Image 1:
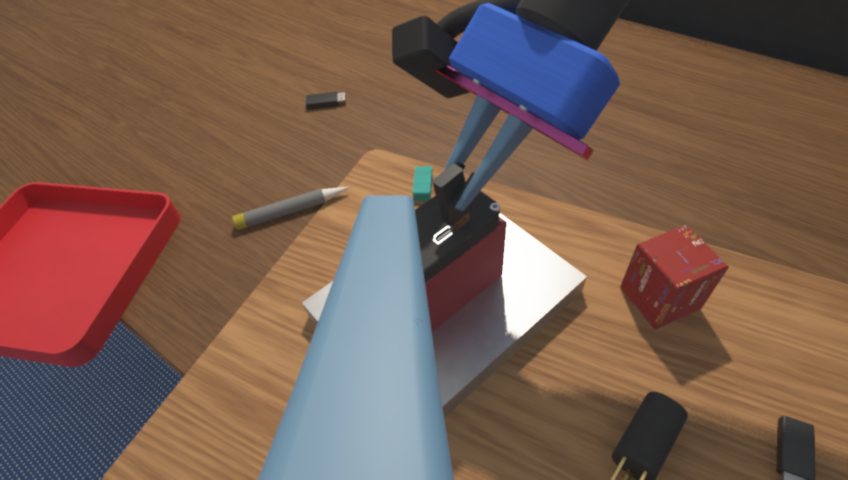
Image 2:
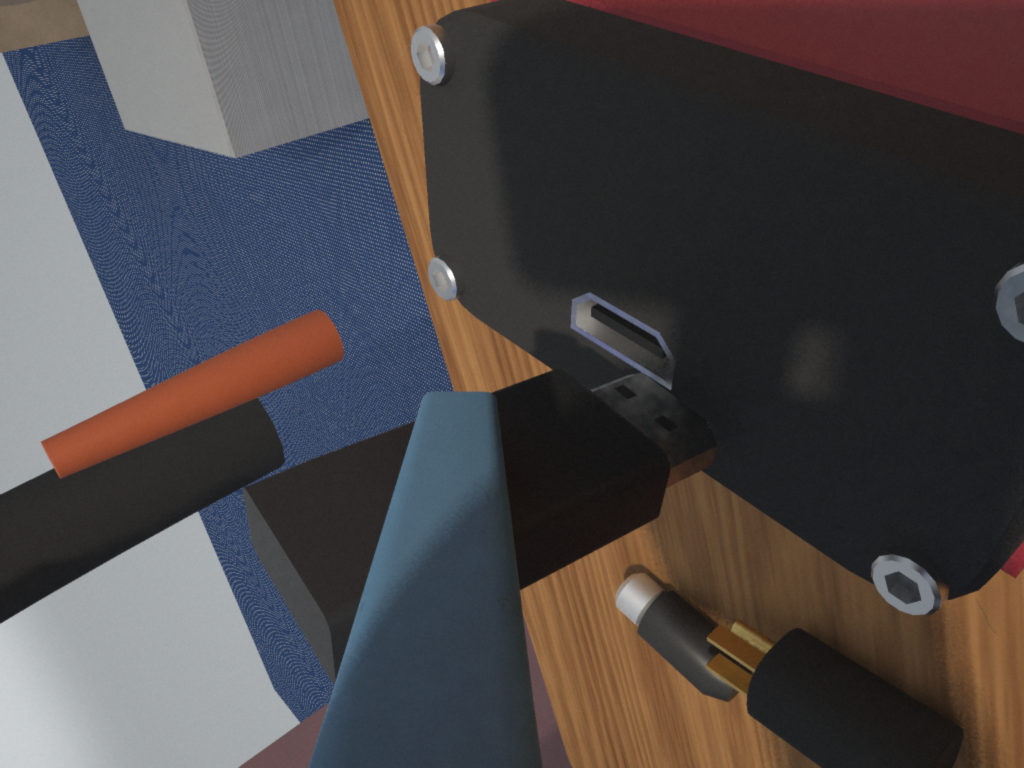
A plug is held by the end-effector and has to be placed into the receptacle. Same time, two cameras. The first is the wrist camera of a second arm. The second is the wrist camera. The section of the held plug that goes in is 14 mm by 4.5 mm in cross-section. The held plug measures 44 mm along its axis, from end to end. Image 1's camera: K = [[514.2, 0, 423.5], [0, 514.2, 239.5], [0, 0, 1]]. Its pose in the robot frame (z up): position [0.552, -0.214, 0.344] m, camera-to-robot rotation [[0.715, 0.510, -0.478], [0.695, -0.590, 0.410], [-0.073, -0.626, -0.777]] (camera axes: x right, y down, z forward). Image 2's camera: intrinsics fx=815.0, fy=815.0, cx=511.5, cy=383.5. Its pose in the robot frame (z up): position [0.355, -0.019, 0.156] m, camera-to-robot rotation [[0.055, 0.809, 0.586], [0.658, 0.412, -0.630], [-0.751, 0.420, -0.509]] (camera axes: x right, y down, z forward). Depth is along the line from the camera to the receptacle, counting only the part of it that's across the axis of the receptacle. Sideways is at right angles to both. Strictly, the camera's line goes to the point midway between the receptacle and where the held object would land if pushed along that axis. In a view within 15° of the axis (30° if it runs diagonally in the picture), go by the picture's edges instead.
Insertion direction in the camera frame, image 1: [0.07, 0.63, 0.78]
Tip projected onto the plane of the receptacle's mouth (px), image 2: [688, 399]
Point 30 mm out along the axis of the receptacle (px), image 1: [441, 201]
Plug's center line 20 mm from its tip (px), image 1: [454, 203]
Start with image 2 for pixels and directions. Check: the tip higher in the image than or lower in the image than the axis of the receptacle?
Lower
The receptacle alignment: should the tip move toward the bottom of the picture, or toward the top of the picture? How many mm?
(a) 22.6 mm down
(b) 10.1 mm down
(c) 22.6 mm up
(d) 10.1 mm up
d
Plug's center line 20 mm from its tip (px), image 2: [521, 477]
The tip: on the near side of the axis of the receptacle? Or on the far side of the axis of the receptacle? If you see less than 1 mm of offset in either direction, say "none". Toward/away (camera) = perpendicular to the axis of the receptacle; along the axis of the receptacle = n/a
Near side
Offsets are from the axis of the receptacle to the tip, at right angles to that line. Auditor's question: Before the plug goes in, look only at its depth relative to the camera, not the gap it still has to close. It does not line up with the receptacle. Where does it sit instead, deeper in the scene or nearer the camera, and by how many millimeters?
Nearer the camera, 3.9 mm
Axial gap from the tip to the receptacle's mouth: 3.0 mm
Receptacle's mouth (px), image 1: [444, 234]
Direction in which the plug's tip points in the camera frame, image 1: [0.21, 0.61, 0.76]
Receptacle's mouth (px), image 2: [621, 334]
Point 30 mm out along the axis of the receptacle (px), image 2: [408, 456]
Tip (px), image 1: [459, 224]
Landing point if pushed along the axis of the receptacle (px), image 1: [459, 227]
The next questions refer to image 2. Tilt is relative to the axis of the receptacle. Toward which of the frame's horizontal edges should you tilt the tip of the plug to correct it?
Toward the top edge
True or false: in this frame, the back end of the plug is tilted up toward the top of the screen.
True
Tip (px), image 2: [670, 411]
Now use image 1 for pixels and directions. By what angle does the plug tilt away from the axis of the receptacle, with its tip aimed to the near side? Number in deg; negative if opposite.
0
